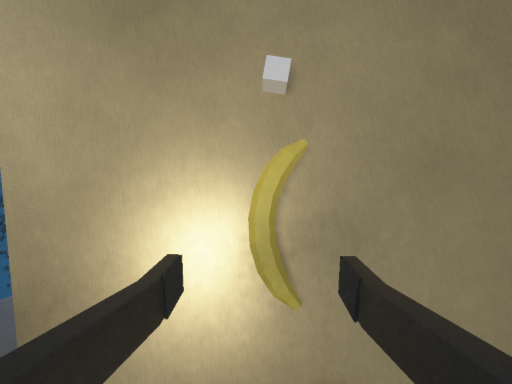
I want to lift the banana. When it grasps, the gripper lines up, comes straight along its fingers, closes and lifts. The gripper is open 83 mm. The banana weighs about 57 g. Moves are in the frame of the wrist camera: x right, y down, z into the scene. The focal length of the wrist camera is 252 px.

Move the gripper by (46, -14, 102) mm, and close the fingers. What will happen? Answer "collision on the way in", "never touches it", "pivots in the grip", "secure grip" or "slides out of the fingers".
collision on the way in

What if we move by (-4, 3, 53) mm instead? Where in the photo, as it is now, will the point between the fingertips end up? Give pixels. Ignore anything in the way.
(254, 254)

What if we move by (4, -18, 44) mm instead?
(264, 228)

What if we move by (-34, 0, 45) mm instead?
(211, 253)
